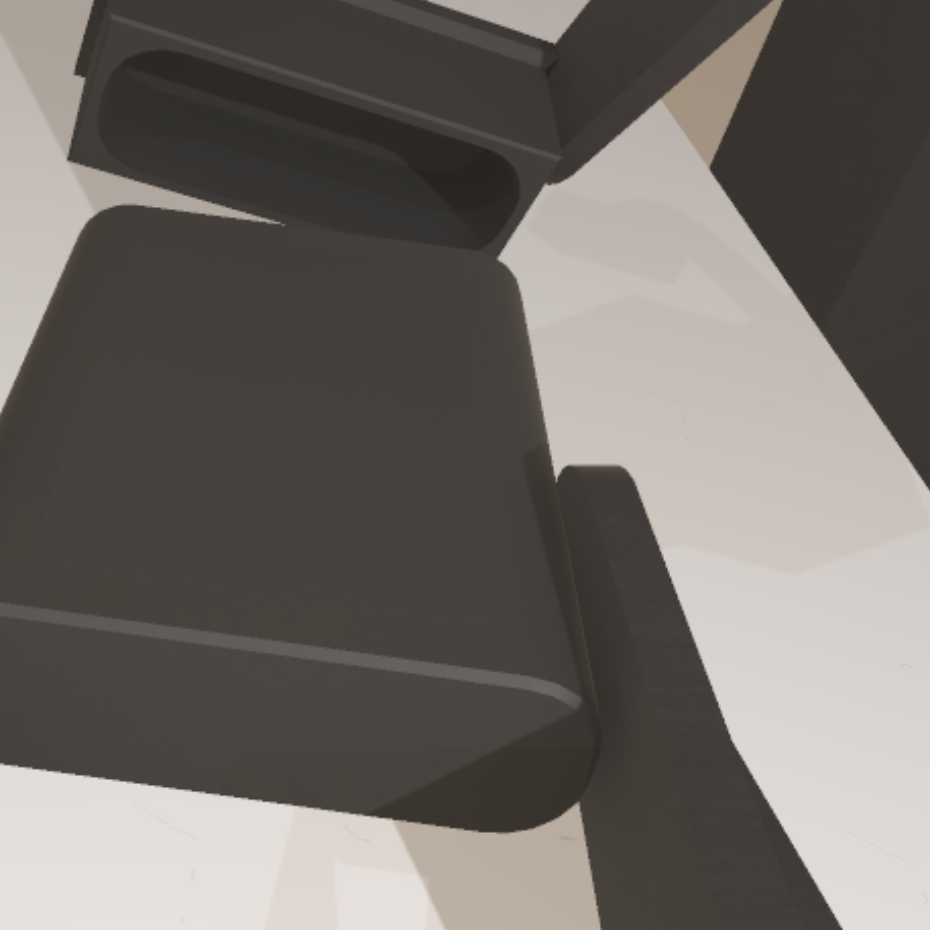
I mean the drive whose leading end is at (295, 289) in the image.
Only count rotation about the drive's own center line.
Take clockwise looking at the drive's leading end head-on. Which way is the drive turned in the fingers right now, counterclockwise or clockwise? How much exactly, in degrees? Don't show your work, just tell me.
Counterclockwise, 6 degrees

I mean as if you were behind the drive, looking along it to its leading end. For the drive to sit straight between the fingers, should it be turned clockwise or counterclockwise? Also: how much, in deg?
Counterclockwise, 6 degrees
